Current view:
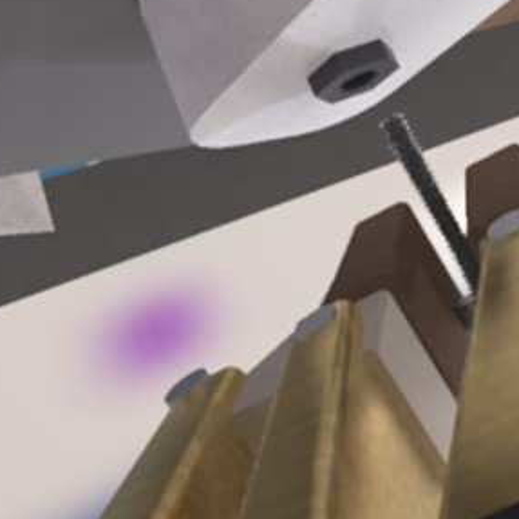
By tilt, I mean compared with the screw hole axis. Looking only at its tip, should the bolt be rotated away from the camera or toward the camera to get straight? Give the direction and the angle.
Away from the camera, 3.7°
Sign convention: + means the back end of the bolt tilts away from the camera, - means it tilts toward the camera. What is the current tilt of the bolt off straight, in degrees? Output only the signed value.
+3.7
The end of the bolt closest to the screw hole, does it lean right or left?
It leans left.
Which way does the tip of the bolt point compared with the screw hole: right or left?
Left
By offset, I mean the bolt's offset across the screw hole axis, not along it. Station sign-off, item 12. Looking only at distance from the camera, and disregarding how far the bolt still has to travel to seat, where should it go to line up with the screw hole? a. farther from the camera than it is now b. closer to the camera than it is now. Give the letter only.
b
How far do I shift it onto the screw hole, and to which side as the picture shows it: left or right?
1.6 mm to the left
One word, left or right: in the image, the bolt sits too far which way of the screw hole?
right
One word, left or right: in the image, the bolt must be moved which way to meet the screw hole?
left
